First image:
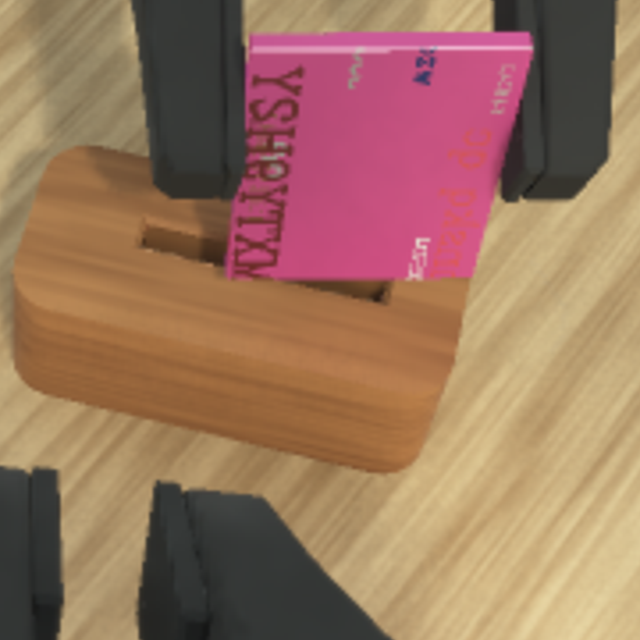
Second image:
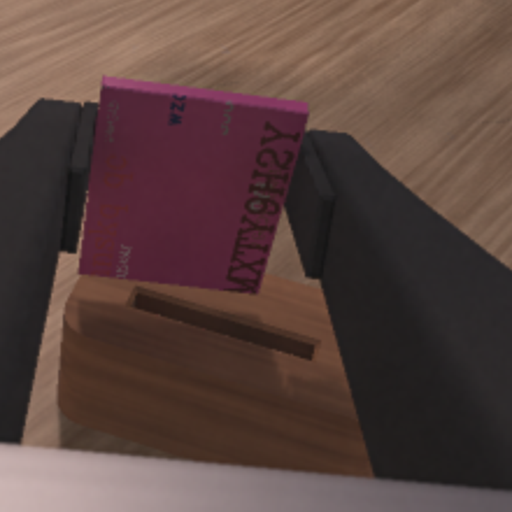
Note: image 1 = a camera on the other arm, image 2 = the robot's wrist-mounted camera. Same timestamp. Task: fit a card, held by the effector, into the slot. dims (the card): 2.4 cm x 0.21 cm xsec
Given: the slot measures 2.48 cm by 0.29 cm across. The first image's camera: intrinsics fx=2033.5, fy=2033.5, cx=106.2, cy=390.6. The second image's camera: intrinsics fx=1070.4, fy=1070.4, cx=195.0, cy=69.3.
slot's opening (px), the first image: x=264, y=260
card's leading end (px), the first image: x=348, y=271
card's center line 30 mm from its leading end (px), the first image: x=388, y=56
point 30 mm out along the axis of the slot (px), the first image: x=302, y=70
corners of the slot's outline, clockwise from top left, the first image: x=147, y=220, x=388, y=276, x=383, y=300, x=140, y=243
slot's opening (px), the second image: x=223, y=322
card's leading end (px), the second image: x=168, y=279
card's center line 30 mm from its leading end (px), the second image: x=203, y=107
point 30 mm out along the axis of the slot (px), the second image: x=258, y=141
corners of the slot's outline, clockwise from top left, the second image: x=137, y=289, x=316, y=342, x=312, y=357, x=130, y=303
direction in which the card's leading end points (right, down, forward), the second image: [-0.15, 0.78, 0.60]
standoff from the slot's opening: 3.4 mm
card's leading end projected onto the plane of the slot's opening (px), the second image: x=165, y=298
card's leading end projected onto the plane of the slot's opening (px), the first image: x=343, y=290
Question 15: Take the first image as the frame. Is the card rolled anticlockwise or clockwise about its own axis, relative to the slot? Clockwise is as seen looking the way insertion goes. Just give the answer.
anticlockwise
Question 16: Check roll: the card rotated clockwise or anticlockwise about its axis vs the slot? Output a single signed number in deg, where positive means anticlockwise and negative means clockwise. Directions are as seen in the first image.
15.1
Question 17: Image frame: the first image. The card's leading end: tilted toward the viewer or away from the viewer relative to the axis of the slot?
toward
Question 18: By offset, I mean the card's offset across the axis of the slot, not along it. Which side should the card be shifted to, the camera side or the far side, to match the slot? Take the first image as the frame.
The far side, 1.5 mm.
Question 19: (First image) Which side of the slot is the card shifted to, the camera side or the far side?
The camera side, 1.5 mm.
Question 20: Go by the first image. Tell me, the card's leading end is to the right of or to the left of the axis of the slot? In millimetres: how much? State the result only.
right, 8.3 mm
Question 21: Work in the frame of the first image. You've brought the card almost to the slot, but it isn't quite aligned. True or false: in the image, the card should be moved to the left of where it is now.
True
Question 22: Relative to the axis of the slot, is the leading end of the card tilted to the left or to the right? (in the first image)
right
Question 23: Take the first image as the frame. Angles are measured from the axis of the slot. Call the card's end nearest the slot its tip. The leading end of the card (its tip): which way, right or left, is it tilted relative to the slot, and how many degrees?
Right, 2.6°
